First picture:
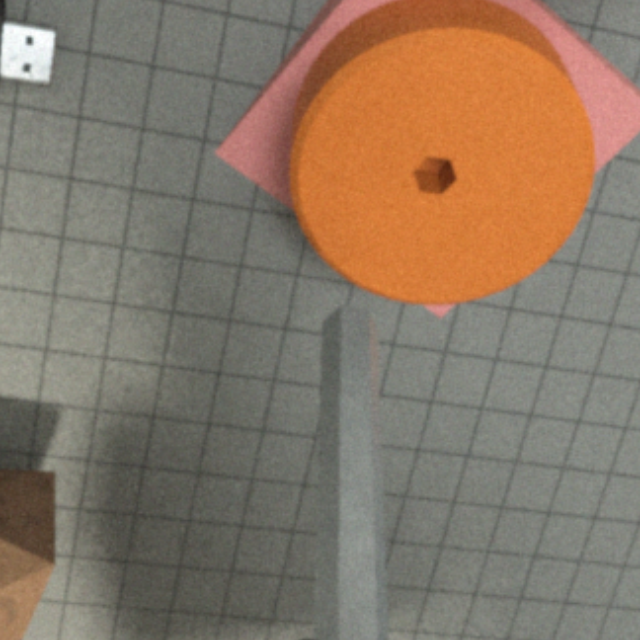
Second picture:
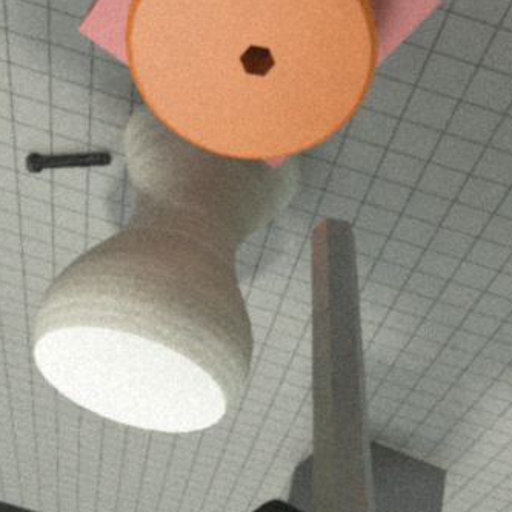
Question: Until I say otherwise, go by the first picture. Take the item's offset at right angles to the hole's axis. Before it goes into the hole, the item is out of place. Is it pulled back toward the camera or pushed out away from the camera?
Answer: Pulled back

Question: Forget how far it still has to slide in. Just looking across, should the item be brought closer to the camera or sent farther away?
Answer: farther away

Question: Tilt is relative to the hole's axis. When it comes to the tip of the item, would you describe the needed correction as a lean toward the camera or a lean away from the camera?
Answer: Away

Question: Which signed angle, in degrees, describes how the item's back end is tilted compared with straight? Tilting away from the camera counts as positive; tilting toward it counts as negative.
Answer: +3°

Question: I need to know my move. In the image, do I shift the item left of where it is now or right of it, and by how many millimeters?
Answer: Right of it, 11.7 mm

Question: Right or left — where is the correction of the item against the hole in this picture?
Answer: Right

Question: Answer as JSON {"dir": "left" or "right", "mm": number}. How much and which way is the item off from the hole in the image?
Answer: {"dir": "left", "mm": 11.7}
